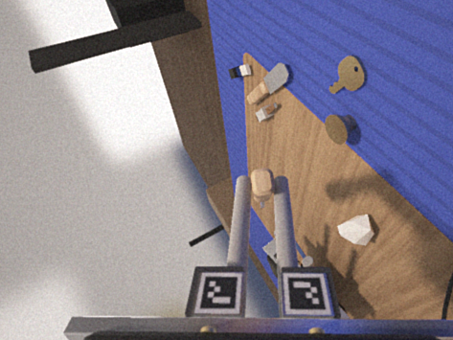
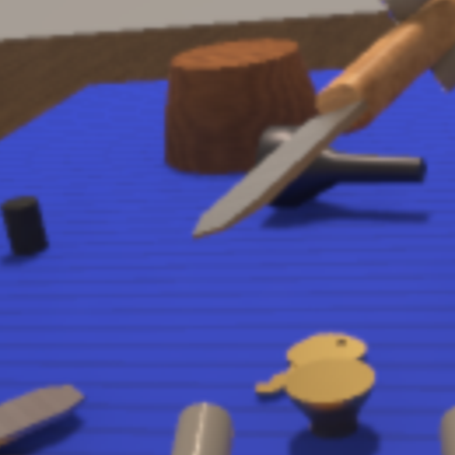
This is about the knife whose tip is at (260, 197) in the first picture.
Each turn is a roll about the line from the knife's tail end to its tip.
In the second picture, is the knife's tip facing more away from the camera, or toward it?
toward
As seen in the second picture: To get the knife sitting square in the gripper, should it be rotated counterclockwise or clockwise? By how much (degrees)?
8° counterclockwise
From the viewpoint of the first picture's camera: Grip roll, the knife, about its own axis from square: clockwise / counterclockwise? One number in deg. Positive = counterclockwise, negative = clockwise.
+8
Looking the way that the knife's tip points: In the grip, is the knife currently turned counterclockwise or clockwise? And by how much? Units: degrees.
8° counterclockwise
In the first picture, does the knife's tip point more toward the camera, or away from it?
away
